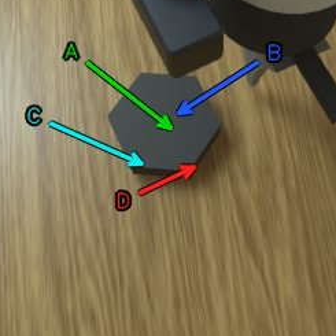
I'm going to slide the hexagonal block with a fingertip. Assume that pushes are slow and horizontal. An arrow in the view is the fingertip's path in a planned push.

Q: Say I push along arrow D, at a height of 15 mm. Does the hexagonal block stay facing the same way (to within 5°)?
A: No

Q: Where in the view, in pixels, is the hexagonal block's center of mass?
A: [164, 124]

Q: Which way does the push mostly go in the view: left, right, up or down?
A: right

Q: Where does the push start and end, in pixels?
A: From [140, 192] to [193, 167]
